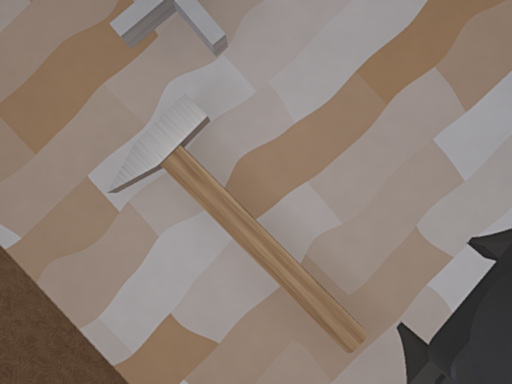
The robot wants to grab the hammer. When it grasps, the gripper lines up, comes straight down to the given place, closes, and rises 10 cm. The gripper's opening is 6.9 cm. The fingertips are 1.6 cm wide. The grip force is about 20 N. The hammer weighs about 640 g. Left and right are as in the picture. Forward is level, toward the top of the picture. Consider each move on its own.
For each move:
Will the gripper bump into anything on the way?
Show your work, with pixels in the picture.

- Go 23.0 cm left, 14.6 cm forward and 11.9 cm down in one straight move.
Path of the gripper's tip: (442, 289) to (145, 107)
Height above the table: 12.7 cm to 0.8 cm
After 24.6 cm, a finger hits the hammer at (151, 155).
Answer: Yes

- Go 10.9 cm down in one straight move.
Path of the gripper's tip: (442, 289) to (394, 265)
Height above the table: 12.7 cm to 1.8 cm
Nothing is in the way.
Answer: No
